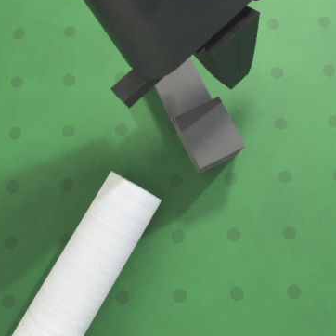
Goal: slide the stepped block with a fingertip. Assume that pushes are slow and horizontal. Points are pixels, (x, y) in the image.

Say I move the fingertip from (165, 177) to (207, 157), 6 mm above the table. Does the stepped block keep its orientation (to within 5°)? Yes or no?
No
